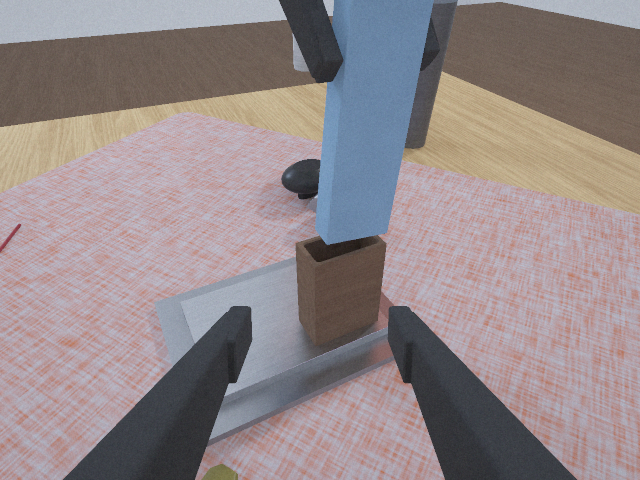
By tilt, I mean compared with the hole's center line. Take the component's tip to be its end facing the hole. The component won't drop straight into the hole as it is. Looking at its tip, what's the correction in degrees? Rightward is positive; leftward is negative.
+4°
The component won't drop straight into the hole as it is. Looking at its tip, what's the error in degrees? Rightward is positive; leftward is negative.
-4°
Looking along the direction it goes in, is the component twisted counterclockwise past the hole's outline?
No.
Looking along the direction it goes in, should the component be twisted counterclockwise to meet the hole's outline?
Yes.
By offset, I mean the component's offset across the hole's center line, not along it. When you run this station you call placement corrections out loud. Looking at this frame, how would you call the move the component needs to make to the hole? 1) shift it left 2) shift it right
1
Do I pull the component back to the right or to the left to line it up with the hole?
left
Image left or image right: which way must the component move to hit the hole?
Image left
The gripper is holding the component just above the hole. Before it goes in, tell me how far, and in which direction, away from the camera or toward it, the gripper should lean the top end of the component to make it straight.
3 degrees, toward the camera
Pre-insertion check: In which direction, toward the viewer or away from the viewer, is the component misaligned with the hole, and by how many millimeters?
Toward the viewer, 2.7 mm
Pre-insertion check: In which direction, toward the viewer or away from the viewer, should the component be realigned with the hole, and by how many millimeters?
Away from the viewer, 2.7 mm
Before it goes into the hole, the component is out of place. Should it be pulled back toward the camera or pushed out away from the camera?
Pushed out
